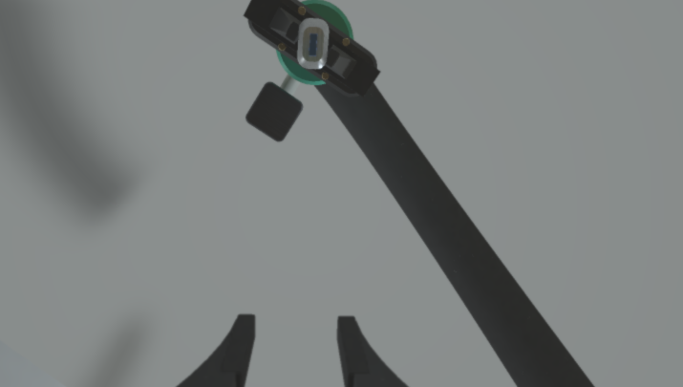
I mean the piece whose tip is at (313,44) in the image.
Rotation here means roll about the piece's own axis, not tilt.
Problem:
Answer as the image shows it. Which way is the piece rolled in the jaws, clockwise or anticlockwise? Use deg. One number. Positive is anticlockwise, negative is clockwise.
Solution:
+29
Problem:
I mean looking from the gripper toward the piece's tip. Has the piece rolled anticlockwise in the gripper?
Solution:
No
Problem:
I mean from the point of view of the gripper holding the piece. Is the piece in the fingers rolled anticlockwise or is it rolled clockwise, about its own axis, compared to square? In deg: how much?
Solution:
29 degrees clockwise
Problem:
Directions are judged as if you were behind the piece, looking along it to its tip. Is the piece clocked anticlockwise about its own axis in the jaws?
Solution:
No
